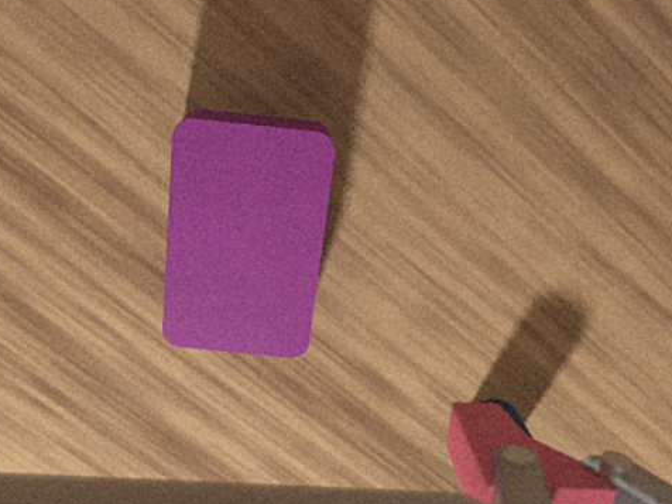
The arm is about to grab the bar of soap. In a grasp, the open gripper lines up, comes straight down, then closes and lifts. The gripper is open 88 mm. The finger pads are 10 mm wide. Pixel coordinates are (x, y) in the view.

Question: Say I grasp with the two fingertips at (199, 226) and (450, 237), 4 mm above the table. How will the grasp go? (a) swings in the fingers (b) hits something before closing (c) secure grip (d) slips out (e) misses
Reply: b
